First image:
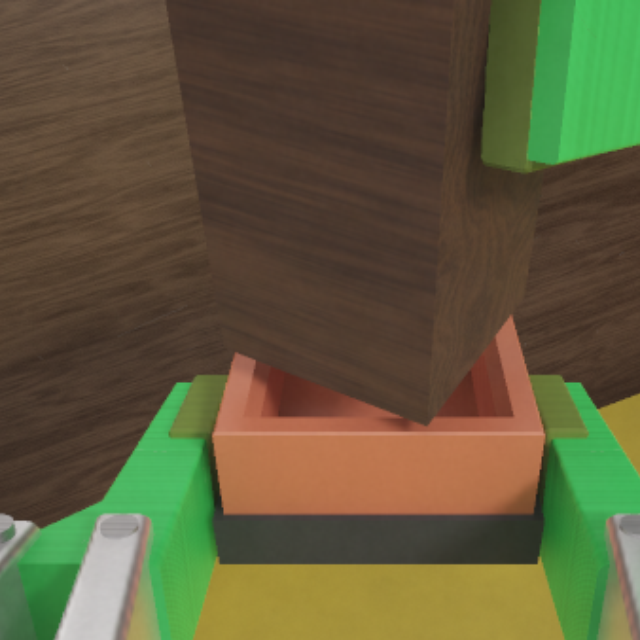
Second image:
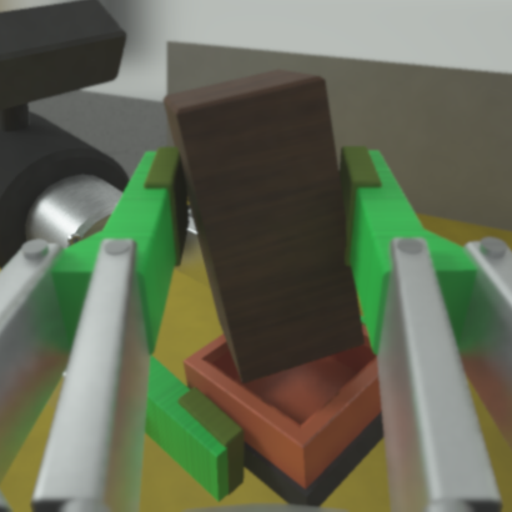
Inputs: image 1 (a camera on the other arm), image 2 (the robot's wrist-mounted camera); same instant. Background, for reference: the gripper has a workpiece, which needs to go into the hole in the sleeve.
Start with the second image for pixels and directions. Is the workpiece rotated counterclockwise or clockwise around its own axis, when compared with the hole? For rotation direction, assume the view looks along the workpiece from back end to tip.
Clockwise
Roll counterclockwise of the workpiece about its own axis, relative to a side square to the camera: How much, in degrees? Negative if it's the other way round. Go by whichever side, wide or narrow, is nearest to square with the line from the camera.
11
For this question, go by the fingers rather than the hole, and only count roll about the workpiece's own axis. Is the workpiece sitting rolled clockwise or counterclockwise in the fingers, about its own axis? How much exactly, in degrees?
Counterclockwise, 15 degrees
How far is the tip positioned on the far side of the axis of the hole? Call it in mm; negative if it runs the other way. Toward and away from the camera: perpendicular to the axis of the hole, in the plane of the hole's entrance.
1.9
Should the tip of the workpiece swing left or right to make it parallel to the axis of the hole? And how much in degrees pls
Left, 7 degrees
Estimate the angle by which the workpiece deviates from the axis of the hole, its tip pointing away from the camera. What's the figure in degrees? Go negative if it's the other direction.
-6
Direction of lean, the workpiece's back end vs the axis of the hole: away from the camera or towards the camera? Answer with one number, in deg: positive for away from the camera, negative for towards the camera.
6
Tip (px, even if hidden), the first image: [379, 327]
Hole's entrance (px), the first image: [378, 349]
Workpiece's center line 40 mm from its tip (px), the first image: [380, 61]
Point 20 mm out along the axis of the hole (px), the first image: [378, 231]
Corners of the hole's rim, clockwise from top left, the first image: [280, 301], [475, 301], [498, 410], [258, 410]
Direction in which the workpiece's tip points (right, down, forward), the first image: [0.00, 0.69, 0.72]
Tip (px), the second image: [286, 334]
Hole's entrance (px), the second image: [294, 353]
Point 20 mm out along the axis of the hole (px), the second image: [291, 296]
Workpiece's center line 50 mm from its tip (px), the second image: [252, 171]
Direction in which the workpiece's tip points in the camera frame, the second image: [0.19, 0.92, 0.34]
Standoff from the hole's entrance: 5.6 mm
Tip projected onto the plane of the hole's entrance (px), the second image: [287, 349]
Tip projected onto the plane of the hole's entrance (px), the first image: [379, 358]
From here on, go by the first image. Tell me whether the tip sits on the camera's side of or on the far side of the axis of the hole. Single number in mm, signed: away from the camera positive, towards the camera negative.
-2.8
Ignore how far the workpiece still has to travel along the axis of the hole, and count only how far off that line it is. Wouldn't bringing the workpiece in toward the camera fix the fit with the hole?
No
